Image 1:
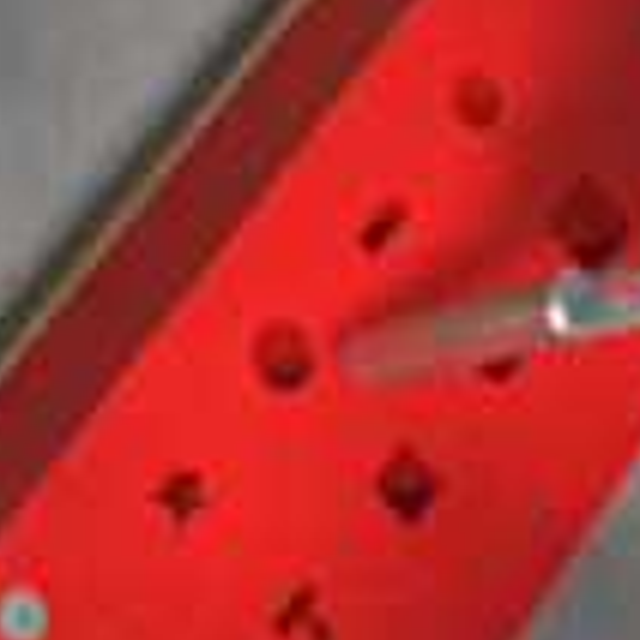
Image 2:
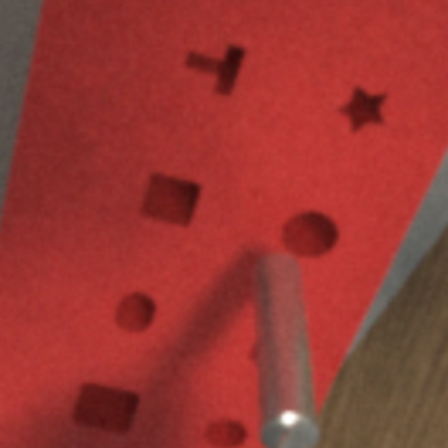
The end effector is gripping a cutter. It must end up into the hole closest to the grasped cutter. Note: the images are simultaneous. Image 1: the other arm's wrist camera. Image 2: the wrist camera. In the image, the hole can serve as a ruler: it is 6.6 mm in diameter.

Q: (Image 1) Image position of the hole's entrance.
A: (285, 355)
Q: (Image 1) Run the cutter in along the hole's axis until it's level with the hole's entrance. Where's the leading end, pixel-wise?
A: (322, 370)
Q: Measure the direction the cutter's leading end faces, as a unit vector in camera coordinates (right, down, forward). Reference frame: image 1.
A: [-0.41, 0.08, 0.91]
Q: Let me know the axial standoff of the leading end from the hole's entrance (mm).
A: 6.1
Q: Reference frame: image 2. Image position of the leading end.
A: (276, 270)
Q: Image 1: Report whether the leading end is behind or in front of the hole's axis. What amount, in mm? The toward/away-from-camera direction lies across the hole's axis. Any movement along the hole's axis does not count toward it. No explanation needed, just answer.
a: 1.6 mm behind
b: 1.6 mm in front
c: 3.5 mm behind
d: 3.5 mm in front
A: c
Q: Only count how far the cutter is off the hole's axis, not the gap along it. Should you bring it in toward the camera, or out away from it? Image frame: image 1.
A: In toward the camera
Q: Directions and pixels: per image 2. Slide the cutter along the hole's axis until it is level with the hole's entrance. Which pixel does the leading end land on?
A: (274, 240)
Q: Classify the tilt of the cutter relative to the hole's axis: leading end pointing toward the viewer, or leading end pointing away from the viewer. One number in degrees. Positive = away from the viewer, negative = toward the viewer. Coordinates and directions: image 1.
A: 0.0
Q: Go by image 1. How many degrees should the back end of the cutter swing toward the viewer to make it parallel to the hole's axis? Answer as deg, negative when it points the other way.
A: 0.0
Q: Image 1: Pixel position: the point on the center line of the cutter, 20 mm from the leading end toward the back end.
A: (517, 319)
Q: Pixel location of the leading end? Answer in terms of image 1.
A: (364, 359)
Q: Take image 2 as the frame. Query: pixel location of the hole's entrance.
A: (309, 236)
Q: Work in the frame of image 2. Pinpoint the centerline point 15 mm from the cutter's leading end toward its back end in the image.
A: (283, 354)
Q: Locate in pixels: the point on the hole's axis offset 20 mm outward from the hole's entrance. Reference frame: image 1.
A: (427, 315)
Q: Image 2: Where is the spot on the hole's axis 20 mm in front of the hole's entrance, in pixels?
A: (322, 343)
